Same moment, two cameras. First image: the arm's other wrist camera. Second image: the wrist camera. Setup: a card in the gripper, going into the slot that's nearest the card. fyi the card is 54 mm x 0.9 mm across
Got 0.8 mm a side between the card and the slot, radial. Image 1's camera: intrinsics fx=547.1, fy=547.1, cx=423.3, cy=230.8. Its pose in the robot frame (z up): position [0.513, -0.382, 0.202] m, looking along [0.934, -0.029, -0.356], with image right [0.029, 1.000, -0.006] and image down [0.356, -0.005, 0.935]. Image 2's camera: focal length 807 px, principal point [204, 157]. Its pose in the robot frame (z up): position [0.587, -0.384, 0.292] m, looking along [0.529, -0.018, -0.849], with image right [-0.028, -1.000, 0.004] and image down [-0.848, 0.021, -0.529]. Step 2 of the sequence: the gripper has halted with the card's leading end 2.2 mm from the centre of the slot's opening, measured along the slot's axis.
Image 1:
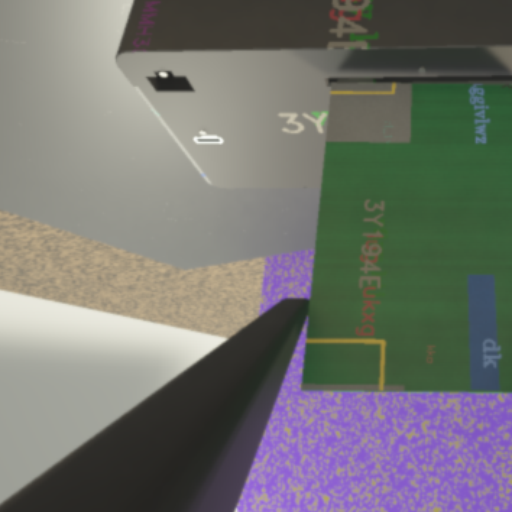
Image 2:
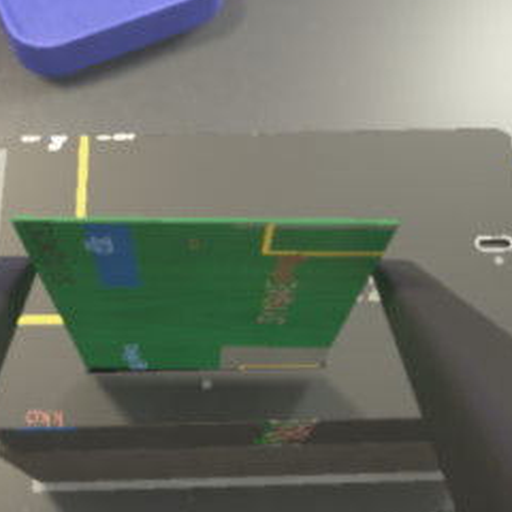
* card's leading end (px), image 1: [425, 84]
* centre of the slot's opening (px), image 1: [422, 80]
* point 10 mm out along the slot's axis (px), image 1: [422, 108]
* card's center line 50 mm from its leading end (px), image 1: [424, 243]
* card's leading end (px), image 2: [202, 367]
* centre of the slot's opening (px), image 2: [206, 364]
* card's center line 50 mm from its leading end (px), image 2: [203, 300]
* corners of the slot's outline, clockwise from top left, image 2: [88, 362], [322, 356], [323, 366], [87, 372]
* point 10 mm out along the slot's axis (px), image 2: [206, 353]
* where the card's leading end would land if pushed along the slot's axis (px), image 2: [202, 369]
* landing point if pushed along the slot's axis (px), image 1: [425, 78]

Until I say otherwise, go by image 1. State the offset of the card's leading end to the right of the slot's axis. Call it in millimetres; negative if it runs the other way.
1

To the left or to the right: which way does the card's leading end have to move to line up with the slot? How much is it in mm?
left, 1 mm

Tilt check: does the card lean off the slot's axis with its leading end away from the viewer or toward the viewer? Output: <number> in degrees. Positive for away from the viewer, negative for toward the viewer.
0

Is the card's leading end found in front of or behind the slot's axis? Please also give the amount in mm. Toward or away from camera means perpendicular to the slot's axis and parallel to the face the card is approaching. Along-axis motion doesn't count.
in front, 1 mm

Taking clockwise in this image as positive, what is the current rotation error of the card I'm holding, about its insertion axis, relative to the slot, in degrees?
+2°

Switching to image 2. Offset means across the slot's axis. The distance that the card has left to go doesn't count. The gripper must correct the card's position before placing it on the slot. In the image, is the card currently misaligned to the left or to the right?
To the left

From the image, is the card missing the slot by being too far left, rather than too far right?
Yes
